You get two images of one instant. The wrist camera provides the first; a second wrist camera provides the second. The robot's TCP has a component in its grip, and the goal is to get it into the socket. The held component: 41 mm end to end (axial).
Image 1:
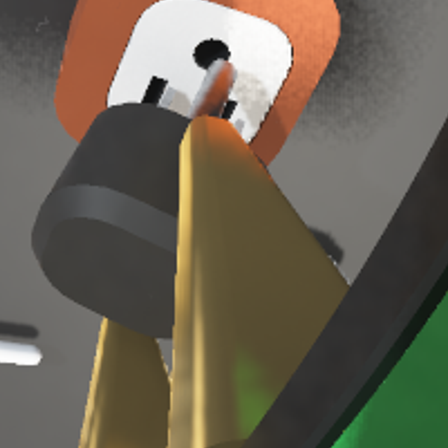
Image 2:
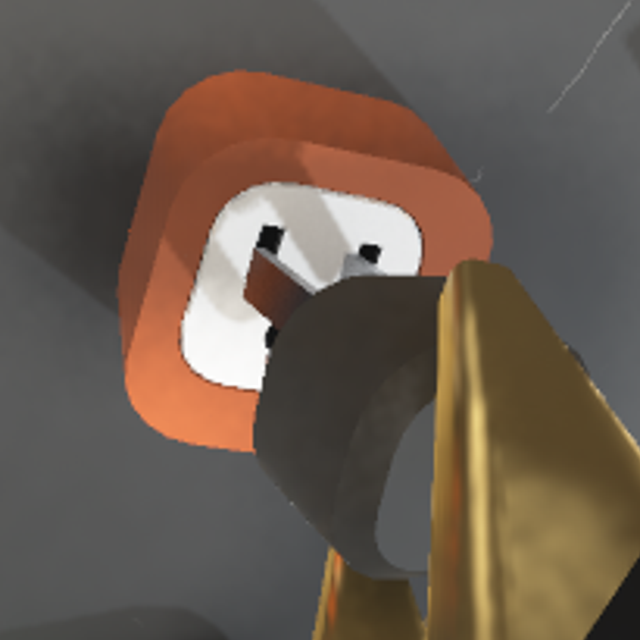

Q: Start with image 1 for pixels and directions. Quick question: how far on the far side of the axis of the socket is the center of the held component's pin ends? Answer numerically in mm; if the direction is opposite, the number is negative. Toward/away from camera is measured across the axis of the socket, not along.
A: 0.3
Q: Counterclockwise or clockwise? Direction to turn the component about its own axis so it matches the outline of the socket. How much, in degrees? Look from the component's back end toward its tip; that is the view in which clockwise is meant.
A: Clockwise, 1°
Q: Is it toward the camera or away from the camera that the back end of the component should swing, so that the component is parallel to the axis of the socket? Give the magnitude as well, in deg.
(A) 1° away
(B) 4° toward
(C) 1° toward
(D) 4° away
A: B
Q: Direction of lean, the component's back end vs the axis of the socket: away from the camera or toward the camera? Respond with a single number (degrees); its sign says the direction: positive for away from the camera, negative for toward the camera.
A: 4
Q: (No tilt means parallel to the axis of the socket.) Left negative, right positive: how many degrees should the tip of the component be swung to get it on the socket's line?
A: -18°
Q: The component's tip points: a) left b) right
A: b
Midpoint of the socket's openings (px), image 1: [198, 83]
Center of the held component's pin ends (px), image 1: [211, 94]
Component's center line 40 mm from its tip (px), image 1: [127, 278]
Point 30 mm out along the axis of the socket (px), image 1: [202, 201]
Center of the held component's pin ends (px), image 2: [289, 313]
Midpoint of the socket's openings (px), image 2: [302, 298]
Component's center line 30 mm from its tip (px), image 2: [425, 425]
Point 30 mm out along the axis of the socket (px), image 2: [355, 448]
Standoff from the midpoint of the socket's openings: 3.3 mm
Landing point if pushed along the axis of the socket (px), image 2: [285, 299]
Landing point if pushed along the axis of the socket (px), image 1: [211, 83]
